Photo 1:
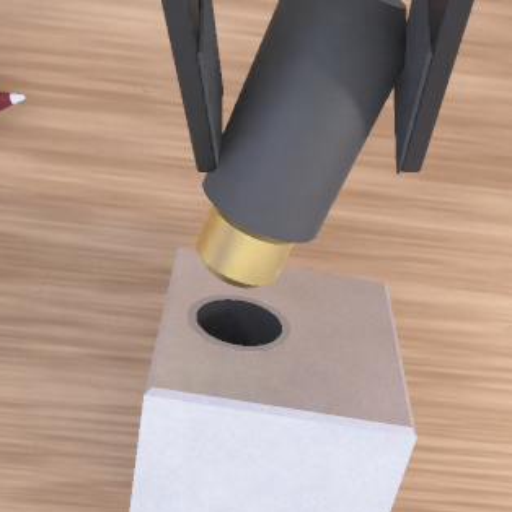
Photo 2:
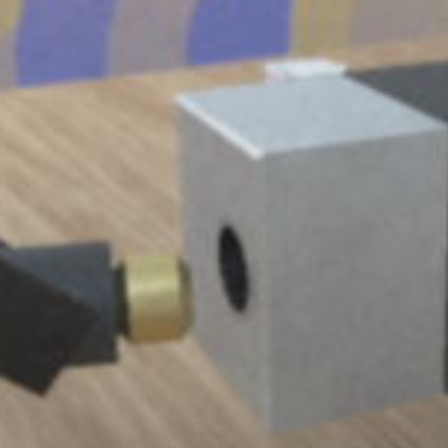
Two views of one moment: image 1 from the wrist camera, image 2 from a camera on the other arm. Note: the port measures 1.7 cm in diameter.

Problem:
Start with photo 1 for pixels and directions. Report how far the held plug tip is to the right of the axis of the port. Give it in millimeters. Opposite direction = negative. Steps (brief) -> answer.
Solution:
Tip at (231,270), port at (239,322)
Gap along the axis ≈ 9.7 mm
Pushed straight in, it lands at (223,313)
Its miss has a component of 16.8 px left
Scale that way ≈ 5.15 px/mm
Offset = 16.8 / 5.15 = 3.3 mm
=> -3.3
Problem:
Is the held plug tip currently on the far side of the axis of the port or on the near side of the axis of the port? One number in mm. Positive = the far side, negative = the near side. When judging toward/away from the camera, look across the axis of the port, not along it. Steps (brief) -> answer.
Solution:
Photo 1: tip at (231,270), port at (239,322)
Photo 2: tip at (190,294), port at (233,268)
Let g be the gap along the axis, d the offset away from photo 1's camera, and s the offset to the right in photo 1
s ≈ -3.3 mm
In photo 1 it looks 9.4 mm out along the axis: 0.86 g + 0.51 d + 0.01 s = 9.4
In photo 2 it looks 3.4 mm across the axis (down is positive): 0.9 d - 0.44 s = 3.4
Solving: g = 9.7 mm, d = 2.2 mm
=> 2.2
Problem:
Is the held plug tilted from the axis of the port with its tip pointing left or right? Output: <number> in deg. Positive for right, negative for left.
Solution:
-13
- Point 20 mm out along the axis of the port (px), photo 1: (257,229)
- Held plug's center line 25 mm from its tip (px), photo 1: (286,153)
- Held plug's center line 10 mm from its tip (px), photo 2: (136,299)
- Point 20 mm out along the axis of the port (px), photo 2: (131,286)
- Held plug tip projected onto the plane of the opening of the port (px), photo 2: (239,285)
